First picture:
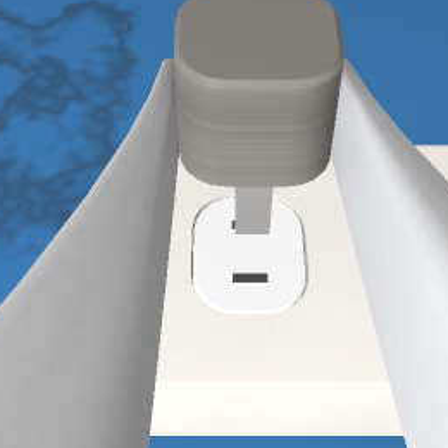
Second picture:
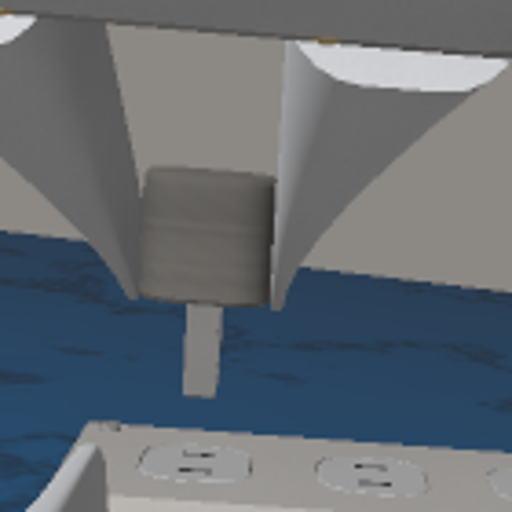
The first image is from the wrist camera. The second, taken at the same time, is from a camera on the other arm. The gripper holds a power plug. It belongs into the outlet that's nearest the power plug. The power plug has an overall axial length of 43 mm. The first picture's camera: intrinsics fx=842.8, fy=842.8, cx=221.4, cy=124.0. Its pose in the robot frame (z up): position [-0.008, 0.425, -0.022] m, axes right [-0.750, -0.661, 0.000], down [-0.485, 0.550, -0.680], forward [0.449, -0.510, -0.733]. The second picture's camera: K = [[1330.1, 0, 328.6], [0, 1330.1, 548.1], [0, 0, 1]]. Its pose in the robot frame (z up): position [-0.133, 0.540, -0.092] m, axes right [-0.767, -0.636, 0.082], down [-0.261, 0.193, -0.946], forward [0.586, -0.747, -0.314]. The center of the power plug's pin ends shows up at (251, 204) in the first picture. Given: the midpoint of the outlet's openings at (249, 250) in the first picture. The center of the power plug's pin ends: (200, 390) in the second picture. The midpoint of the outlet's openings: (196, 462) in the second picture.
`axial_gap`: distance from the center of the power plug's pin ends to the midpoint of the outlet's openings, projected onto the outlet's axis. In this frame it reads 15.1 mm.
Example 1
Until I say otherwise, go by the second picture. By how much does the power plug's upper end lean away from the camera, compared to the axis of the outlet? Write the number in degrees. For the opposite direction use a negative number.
0.2

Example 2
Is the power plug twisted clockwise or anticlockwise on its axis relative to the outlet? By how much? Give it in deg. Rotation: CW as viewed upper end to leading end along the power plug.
0.0 deg

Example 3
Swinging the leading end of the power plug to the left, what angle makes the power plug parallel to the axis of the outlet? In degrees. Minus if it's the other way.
-0.1

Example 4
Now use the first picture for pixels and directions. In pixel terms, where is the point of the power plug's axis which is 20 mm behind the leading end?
(254, 132)

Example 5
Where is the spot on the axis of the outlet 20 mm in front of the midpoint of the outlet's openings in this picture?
(251, 188)

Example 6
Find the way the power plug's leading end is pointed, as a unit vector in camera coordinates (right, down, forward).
[0.00, 0.68, 0.73]

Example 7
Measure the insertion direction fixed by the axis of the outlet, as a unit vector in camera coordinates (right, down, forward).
[0.00, 0.68, 0.73]

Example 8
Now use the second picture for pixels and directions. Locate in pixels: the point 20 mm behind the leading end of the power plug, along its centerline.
(206, 290)

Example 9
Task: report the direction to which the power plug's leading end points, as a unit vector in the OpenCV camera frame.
[-0.08, 0.95, 0.31]

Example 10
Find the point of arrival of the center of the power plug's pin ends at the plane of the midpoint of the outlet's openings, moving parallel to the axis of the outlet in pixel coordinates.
(196, 462)

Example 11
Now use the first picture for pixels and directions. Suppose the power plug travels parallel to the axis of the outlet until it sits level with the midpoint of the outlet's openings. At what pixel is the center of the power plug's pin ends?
(249, 250)
